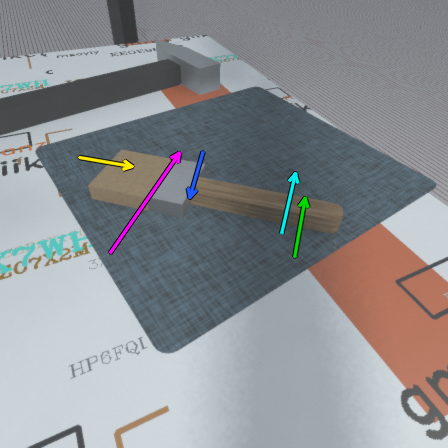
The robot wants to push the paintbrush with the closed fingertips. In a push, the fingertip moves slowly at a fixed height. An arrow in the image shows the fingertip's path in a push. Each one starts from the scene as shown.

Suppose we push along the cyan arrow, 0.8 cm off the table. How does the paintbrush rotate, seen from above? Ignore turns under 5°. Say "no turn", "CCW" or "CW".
CCW

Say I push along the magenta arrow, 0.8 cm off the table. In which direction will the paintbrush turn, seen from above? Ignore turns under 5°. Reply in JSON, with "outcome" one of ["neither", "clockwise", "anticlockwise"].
{"outcome": "clockwise"}
